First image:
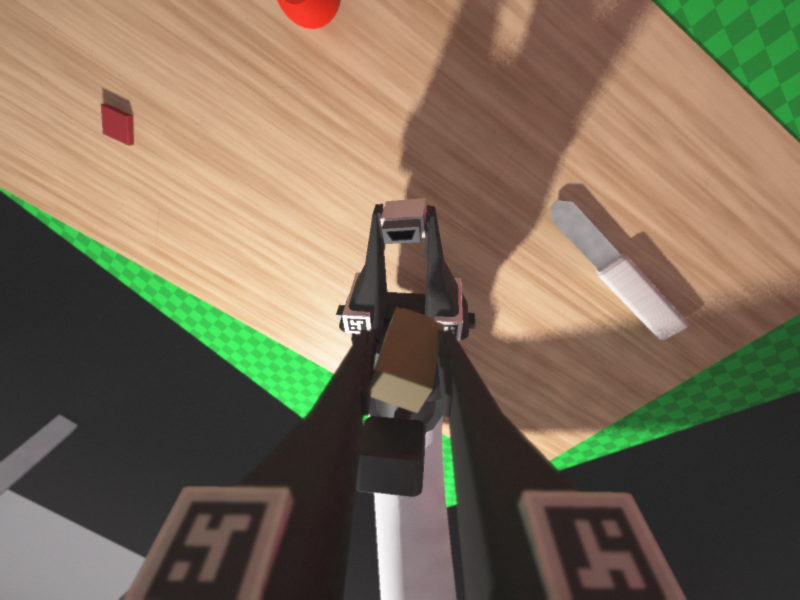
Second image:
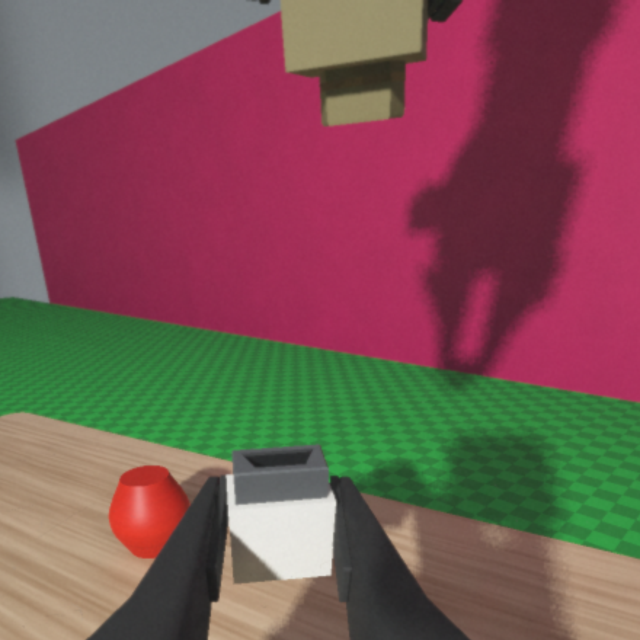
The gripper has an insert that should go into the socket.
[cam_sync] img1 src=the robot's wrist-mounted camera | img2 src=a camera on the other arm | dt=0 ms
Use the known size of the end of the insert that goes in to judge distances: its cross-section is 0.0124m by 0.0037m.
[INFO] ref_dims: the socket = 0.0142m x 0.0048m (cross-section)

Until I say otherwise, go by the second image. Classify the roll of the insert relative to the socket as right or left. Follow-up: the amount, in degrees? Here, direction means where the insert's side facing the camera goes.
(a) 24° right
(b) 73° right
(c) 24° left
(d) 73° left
c
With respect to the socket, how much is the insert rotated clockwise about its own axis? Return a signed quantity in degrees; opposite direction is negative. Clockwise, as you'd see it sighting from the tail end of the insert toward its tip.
24
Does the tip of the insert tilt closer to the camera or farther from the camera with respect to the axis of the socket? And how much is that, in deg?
0°
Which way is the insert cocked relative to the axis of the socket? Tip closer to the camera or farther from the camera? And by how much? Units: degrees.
0°
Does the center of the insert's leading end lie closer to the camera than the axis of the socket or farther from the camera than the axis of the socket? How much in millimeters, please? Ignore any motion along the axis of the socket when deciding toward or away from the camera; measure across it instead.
Farther, 1 mm
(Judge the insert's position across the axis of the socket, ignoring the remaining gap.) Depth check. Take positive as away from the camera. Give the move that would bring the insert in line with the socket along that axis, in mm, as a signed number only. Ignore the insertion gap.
-1
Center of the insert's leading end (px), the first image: (416, 316)
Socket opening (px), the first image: (401, 235)
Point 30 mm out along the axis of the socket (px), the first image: (394, 269)
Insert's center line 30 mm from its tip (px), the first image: (400, 380)
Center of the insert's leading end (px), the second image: (360, 122)
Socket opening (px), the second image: (278, 458)
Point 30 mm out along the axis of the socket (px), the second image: (278, 317)
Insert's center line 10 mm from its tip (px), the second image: (358, 36)
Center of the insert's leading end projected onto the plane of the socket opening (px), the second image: (337, 457)
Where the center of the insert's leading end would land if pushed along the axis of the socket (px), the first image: (425, 236)
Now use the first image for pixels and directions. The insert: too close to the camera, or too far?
Too close
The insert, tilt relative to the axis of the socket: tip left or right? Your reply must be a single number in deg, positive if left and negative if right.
-6
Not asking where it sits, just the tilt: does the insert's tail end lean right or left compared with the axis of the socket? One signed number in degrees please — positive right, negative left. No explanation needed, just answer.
-6
